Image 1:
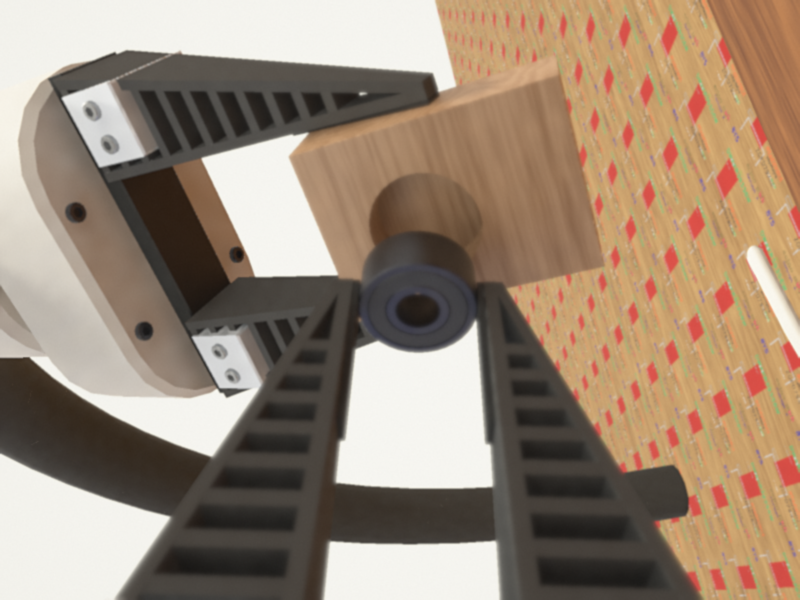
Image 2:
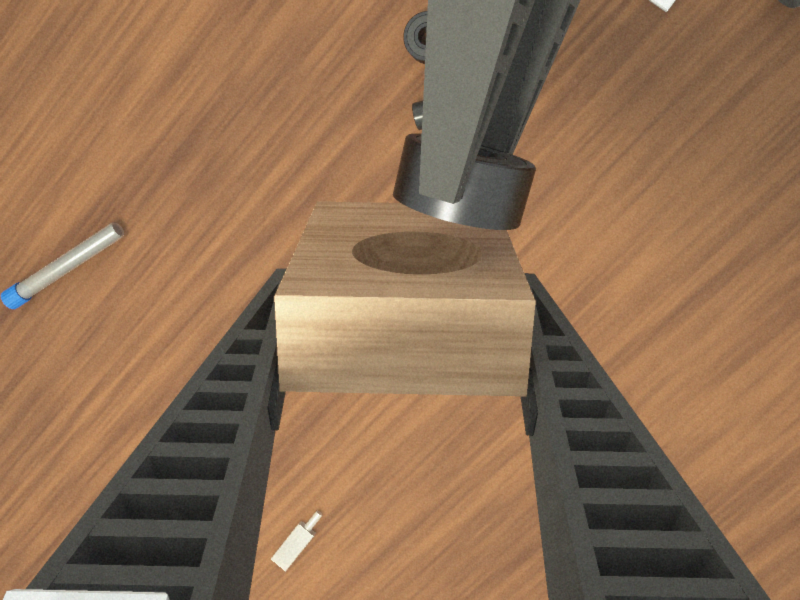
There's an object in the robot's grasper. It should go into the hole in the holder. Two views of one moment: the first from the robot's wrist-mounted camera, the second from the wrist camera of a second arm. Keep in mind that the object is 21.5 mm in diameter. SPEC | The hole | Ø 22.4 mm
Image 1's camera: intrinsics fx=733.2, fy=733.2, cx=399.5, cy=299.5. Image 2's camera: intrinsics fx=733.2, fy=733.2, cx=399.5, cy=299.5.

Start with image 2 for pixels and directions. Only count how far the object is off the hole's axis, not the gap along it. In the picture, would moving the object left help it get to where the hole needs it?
Yes
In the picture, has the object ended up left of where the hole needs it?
No
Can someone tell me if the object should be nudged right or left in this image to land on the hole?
It should be nudged left.
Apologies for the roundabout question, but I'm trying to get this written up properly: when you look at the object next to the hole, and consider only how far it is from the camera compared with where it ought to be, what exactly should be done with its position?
Move it farther from the camera
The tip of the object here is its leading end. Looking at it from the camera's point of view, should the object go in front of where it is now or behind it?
behind
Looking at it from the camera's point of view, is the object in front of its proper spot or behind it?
front
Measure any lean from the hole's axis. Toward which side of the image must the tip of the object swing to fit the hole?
Right
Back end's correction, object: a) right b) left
b
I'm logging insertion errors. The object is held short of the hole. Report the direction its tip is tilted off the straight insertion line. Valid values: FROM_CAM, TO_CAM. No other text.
TO_CAM
